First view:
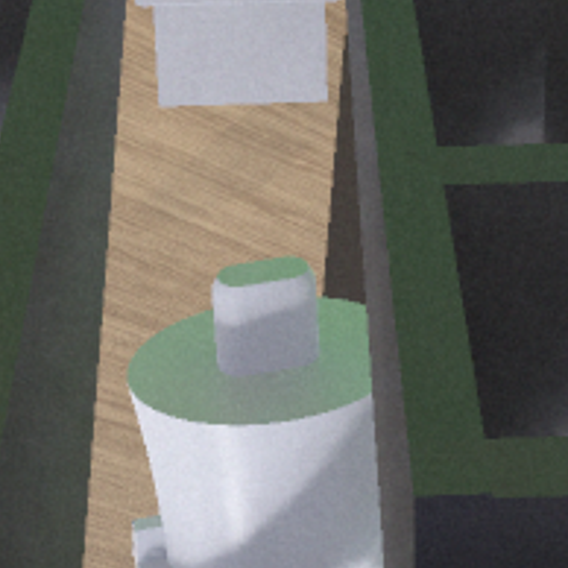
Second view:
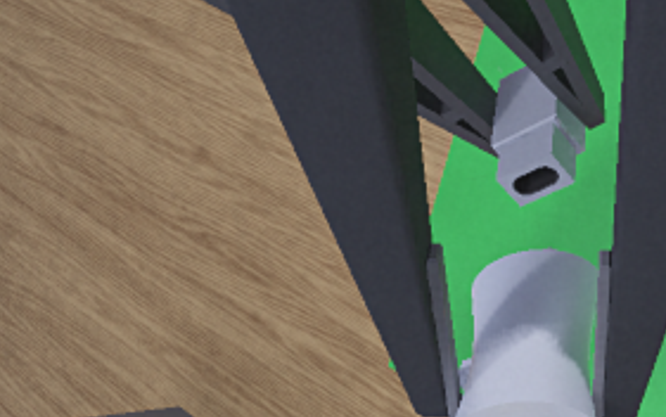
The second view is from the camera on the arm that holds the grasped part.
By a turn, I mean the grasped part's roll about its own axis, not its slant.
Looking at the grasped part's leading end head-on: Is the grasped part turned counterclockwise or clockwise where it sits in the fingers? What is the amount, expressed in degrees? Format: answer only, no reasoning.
Clockwise, 22.3°

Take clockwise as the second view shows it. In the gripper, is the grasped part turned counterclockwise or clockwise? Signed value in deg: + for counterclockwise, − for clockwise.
+22.3

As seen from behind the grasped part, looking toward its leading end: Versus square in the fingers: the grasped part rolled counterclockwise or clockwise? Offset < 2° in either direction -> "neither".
Counterclockwise

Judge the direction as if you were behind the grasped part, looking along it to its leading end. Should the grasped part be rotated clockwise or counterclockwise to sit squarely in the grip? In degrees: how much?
Clockwise, 22.3°
